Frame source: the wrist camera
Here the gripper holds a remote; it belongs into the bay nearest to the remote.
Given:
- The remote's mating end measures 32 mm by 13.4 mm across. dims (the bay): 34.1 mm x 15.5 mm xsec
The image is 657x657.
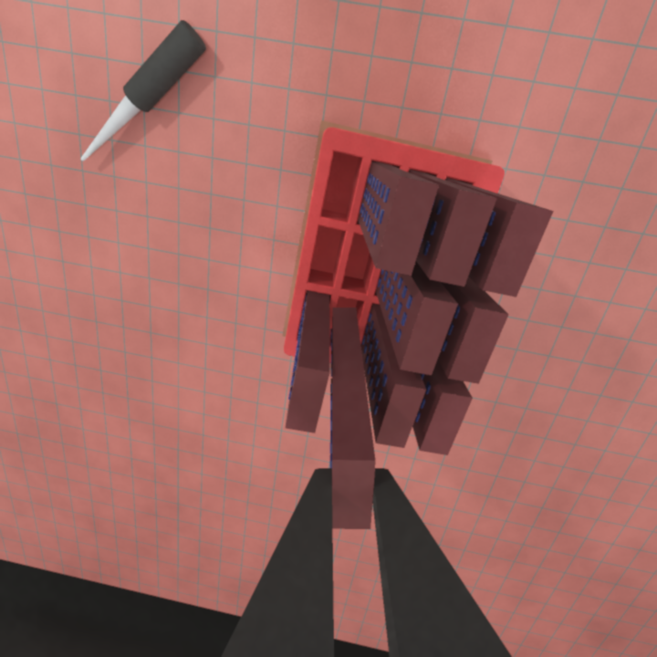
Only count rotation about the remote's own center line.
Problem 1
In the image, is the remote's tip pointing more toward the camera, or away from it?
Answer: Away
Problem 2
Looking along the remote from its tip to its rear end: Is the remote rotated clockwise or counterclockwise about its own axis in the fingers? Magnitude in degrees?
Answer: 0°
